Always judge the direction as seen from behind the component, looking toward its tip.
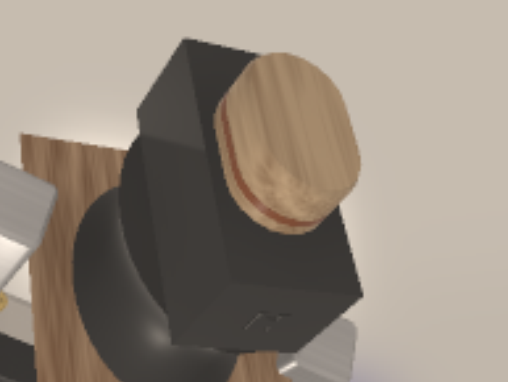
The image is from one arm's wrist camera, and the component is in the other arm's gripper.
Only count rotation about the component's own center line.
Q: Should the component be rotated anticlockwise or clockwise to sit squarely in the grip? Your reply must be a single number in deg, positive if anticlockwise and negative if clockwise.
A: 19.2
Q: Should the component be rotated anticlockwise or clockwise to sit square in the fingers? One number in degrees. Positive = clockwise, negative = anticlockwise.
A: -19.2
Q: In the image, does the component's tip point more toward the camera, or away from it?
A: toward
